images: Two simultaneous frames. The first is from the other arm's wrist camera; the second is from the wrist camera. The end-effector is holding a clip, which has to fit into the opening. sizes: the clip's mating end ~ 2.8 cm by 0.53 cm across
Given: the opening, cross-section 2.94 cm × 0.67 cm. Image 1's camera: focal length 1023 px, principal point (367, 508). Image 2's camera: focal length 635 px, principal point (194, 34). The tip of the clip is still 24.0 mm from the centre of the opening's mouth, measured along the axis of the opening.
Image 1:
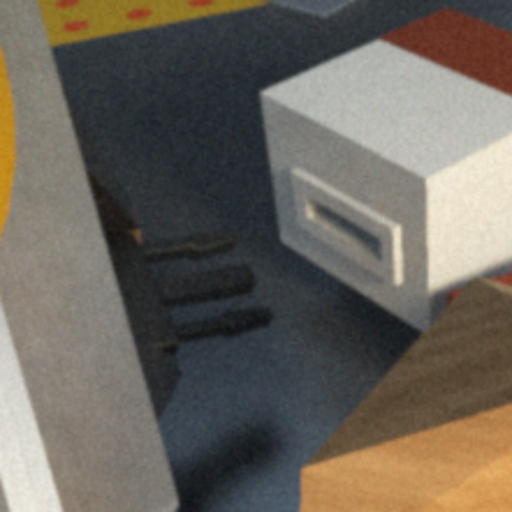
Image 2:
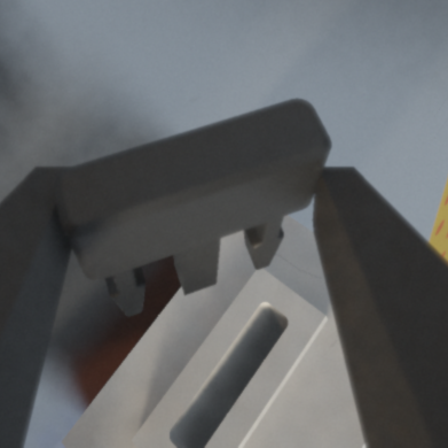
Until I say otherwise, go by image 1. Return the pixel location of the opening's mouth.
(342, 227)
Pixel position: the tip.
(251, 278)
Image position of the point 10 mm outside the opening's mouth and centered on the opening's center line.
(311, 244)
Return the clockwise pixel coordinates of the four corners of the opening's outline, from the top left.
(304, 194), (380, 239), (382, 262), (307, 217)
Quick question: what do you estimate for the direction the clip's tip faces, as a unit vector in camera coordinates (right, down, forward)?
[0.83, -0.26, 0.49]
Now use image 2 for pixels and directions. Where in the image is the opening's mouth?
(230, 377)
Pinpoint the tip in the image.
(195, 275)
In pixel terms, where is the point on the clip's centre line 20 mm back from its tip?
(195, 232)
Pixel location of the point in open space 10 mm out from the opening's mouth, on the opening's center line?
(217, 364)
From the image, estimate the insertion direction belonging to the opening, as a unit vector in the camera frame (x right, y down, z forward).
[0.27, 0.62, 0.74]
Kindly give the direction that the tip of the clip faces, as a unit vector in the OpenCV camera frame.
[0.00, 0.61, 0.80]
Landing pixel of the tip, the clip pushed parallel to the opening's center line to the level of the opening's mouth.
(228, 317)
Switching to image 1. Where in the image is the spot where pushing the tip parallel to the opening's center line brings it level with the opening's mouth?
(324, 238)
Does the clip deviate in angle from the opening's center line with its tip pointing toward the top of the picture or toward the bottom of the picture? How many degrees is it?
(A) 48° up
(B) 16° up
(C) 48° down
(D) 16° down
D
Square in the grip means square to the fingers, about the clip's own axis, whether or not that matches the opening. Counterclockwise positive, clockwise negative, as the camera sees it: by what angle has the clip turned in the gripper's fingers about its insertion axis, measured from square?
19°
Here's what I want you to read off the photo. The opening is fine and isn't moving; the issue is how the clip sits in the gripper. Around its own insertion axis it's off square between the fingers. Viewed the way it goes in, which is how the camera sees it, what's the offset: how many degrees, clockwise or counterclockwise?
19 degrees counterclockwise
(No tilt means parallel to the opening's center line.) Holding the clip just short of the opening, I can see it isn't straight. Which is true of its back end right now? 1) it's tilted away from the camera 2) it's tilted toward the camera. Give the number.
2
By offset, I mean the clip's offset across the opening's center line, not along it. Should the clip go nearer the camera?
Yes
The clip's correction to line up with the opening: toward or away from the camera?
Toward
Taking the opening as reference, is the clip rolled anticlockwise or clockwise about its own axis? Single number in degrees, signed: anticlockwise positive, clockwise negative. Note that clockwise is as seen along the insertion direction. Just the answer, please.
-30
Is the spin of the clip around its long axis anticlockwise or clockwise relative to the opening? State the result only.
clockwise
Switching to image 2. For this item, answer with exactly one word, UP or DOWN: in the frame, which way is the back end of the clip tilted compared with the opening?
DOWN
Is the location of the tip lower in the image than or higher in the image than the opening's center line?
higher
